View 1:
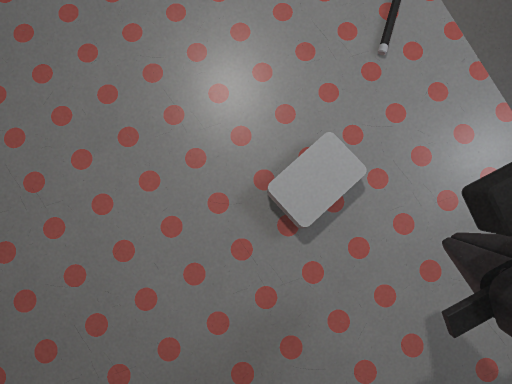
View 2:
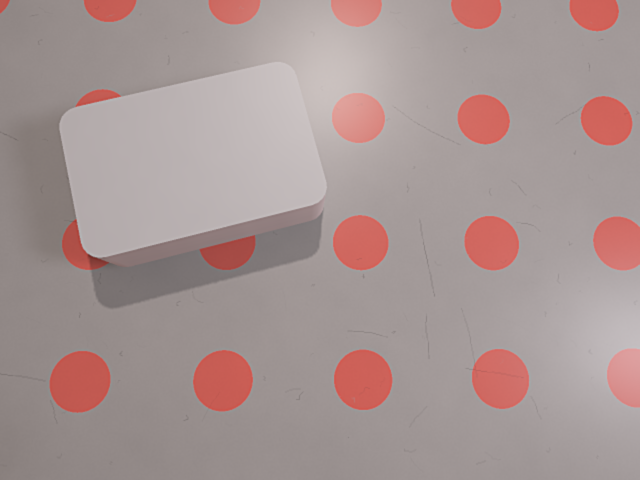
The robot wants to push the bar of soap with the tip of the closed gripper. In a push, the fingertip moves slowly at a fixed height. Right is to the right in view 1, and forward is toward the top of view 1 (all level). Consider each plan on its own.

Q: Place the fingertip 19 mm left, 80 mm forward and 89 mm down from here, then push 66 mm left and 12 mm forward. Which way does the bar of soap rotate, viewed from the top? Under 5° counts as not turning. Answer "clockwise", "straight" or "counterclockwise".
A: counterclockwise

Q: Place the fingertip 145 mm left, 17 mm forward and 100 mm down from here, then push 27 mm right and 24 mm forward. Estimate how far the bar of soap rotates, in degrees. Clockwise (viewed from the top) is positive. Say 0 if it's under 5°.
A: 0

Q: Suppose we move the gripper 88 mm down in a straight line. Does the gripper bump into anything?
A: No.

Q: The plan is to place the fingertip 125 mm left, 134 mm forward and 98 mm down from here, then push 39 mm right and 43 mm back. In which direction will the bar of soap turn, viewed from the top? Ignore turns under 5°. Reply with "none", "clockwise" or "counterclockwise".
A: clockwise

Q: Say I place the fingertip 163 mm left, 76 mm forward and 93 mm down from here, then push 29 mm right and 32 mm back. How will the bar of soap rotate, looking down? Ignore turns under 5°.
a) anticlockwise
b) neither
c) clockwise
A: a

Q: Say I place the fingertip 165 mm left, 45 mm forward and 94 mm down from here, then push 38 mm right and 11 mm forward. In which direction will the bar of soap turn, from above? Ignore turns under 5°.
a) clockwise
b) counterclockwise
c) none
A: c

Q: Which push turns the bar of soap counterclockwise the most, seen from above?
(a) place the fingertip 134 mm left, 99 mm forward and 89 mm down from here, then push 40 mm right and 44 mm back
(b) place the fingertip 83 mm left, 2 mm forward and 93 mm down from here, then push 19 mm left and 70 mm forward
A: (a)

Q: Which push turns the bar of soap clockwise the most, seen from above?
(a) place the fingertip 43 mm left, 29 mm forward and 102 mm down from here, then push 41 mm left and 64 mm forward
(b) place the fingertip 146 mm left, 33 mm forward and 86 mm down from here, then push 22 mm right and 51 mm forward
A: (b)
